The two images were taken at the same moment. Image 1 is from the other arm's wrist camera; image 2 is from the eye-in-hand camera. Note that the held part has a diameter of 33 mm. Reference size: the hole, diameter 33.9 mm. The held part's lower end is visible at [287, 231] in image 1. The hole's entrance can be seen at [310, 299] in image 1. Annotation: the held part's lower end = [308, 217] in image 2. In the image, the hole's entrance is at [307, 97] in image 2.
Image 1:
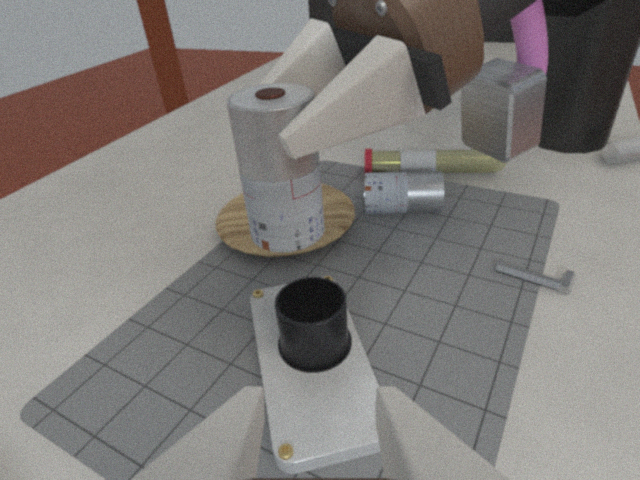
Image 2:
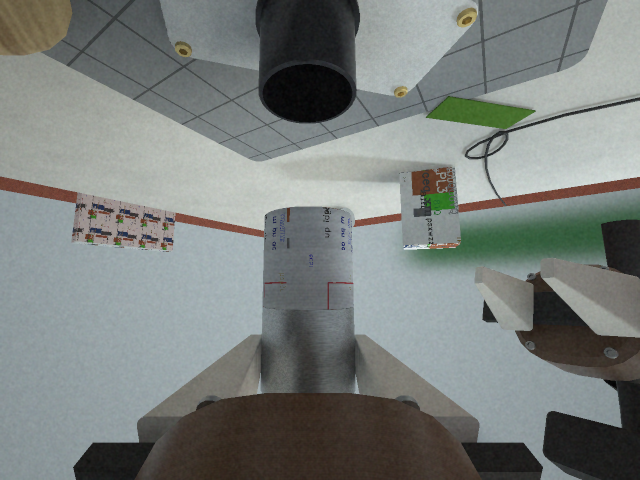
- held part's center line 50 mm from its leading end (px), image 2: [308, 354]
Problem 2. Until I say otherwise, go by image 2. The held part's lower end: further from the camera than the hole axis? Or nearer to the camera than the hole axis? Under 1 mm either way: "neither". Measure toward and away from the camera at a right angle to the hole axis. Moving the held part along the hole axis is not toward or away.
further
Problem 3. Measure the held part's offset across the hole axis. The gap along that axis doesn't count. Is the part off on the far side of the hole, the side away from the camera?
Yes
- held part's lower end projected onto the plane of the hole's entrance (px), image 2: [308, 109]
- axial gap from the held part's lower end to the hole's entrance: 45 mm
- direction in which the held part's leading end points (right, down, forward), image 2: [0.00, -0.99, 0.16]
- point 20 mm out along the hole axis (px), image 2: [307, 146]
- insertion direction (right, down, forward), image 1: [0.07, 0.82, 0.57]
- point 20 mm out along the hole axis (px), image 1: [307, 268]
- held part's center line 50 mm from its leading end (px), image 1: [274, 123]
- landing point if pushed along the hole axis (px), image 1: [297, 304]
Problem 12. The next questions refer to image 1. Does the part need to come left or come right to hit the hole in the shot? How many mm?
Right, 7 mm
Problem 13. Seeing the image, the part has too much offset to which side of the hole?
The left
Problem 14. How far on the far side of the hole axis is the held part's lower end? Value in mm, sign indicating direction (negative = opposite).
-3
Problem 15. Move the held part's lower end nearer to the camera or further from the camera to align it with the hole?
further
